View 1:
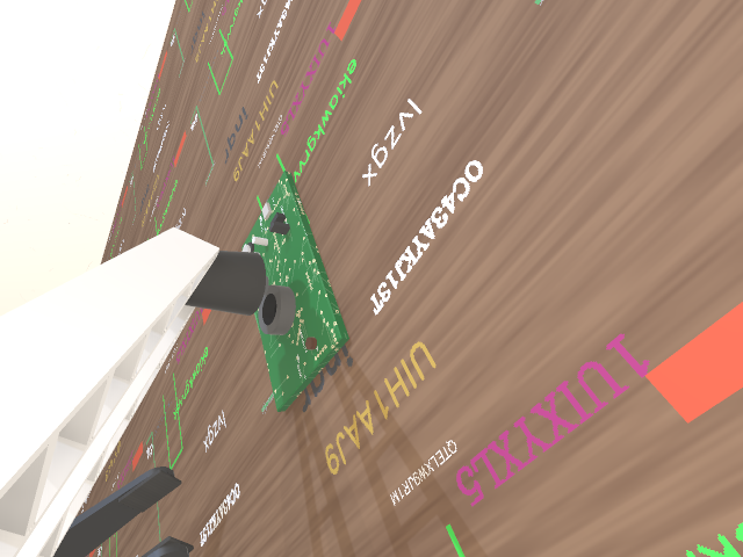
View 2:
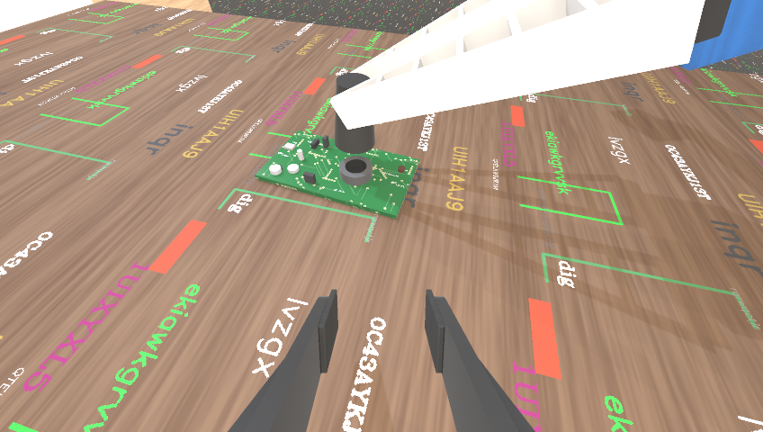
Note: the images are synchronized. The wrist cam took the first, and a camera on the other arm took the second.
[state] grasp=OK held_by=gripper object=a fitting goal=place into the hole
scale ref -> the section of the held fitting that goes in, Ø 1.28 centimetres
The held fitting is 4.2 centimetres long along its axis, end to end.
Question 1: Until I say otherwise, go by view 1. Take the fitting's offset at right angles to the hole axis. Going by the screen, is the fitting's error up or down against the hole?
The error is up on the screen.

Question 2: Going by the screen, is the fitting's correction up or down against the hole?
The correction is down on the screen.

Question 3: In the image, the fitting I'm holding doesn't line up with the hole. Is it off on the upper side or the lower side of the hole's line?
upper

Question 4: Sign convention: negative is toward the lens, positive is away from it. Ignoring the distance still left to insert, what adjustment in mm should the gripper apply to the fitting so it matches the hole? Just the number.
4.1

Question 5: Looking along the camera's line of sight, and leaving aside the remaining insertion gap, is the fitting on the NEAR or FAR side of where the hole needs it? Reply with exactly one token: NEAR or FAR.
NEAR

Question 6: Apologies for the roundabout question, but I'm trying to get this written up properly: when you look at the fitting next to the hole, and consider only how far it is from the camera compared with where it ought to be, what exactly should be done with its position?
Move it farther from the camera
